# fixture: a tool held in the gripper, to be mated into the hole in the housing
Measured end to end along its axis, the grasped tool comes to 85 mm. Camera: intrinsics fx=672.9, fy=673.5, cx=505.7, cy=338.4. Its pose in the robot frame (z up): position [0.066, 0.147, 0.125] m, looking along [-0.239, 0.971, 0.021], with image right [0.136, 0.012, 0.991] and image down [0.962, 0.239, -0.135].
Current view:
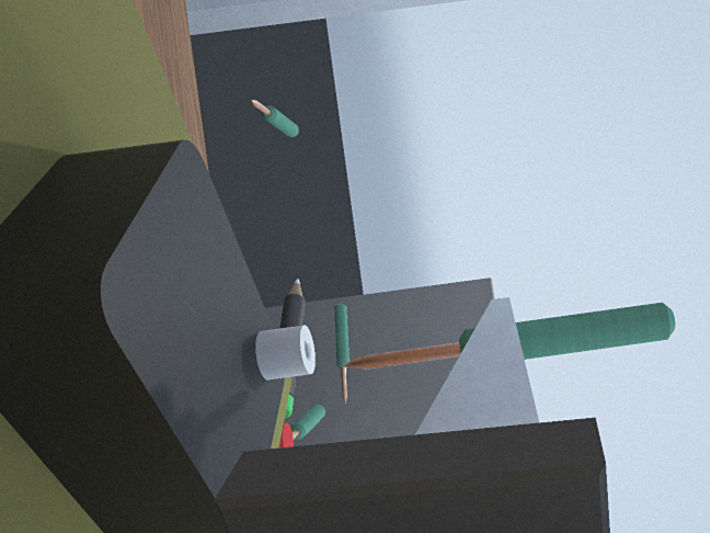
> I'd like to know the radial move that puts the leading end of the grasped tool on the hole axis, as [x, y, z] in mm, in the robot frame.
[-4.2, -4.3, 0.0]
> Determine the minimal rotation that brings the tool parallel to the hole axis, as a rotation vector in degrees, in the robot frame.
[0, 0, 0]
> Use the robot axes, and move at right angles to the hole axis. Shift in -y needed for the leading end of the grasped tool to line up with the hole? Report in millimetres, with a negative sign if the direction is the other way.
4.3
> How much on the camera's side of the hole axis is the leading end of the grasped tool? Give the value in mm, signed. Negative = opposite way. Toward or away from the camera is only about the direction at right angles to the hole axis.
-3.2
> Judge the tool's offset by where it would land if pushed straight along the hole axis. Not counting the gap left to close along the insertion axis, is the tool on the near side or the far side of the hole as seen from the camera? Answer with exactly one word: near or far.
far
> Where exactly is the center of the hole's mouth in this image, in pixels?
(307,349)
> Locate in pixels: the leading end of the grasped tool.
(343,365)
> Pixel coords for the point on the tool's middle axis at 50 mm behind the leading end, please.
(537,338)
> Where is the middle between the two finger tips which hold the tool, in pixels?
(505,334)
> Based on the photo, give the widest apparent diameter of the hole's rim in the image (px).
19 px
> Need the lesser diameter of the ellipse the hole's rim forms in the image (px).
5 px
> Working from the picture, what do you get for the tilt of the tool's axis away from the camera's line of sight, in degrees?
78°
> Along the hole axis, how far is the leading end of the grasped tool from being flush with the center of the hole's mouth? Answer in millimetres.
7.6 mm
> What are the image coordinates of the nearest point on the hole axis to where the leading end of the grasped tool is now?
(338,345)
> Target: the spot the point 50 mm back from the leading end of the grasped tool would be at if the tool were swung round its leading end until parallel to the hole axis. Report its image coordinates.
(537,339)
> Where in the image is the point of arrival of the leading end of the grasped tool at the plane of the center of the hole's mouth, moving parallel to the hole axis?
(314,369)
